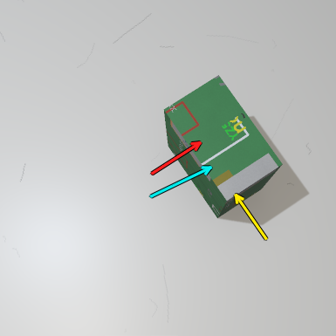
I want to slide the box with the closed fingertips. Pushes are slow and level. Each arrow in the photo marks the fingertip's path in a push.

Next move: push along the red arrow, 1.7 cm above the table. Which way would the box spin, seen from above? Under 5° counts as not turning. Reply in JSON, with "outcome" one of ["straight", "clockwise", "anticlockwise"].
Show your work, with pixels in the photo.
The push goes from [152, 173] to [199, 142].
In the photo, it goes mostly right.
The center of mass is at [218, 153]. Projected to the push's height, it's at [216, 160].
The push's line passes above the center of mass.
Pushing right, above the center of mass, turns it clockwise.
Answer: {"outcome": "clockwise"}
